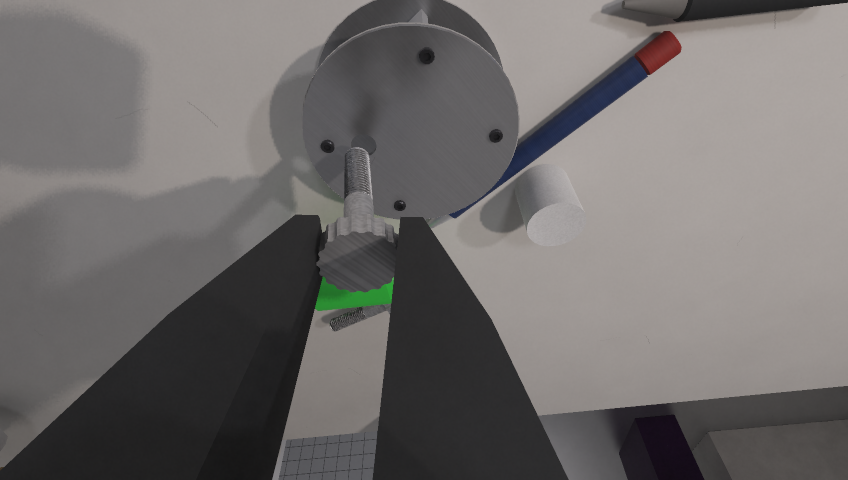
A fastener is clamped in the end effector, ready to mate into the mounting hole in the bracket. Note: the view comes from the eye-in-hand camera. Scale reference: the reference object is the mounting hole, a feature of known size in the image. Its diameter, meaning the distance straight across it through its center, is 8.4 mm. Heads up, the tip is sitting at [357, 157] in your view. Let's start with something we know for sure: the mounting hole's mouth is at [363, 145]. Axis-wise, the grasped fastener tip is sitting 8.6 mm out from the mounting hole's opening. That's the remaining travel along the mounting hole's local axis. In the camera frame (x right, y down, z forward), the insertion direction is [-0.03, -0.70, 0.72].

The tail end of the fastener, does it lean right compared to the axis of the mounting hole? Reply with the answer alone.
Yes
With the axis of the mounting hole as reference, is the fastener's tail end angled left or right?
Right
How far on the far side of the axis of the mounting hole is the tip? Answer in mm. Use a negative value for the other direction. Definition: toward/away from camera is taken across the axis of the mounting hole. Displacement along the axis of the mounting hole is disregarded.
-0.6
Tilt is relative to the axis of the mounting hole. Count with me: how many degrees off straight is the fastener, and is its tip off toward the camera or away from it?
5 degrees, away from the camera.
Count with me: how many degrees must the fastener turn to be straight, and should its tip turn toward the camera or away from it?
5 degrees, toward the camera.
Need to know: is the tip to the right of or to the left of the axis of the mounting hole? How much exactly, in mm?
1.5 mm left
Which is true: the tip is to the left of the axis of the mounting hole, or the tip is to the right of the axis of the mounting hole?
Left
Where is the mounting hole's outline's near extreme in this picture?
[365, 134]
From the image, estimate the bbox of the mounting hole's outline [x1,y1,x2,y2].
[351, 134, 376, 156]
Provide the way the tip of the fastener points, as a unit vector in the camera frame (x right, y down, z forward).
[-0.14, -0.65, 0.75]
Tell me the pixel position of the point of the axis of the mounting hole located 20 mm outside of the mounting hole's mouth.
[358, 181]
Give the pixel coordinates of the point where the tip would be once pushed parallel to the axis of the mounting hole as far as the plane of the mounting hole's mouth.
[359, 143]
